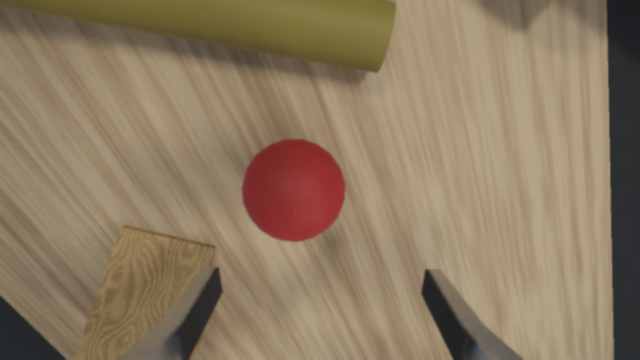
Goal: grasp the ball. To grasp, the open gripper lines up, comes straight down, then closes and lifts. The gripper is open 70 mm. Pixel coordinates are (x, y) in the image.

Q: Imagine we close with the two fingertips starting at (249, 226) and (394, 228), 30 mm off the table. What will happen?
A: A finger catches its edge, and pushes it aside.
